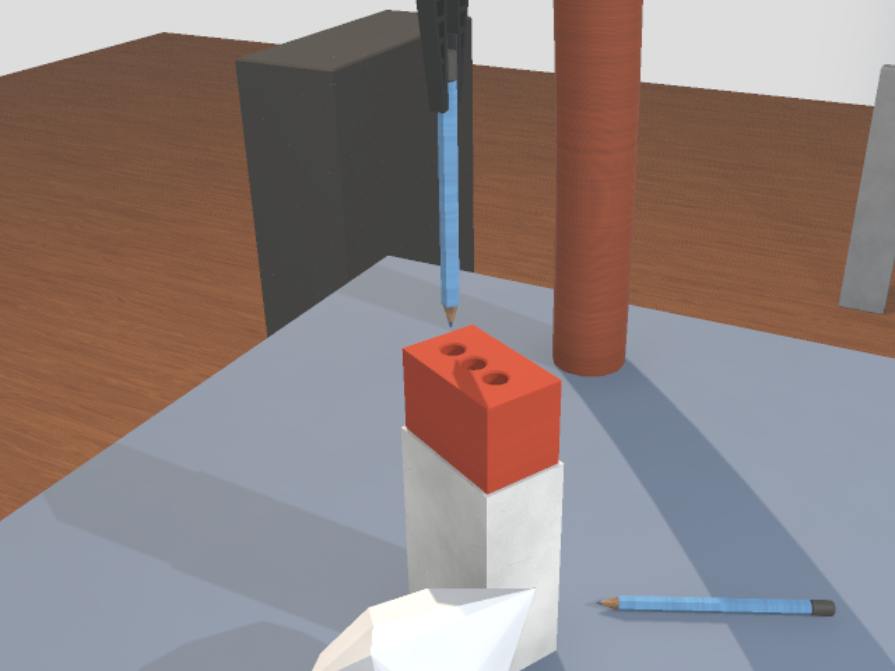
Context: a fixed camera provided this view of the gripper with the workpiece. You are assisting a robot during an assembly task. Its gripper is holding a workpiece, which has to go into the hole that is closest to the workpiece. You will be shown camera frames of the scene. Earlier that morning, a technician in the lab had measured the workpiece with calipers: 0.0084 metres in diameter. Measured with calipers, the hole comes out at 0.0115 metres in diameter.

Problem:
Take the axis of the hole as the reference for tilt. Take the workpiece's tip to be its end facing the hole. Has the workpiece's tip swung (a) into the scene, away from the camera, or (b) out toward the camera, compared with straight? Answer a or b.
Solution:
b
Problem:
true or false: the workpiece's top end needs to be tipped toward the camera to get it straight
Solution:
true
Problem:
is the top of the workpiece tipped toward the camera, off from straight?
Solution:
no
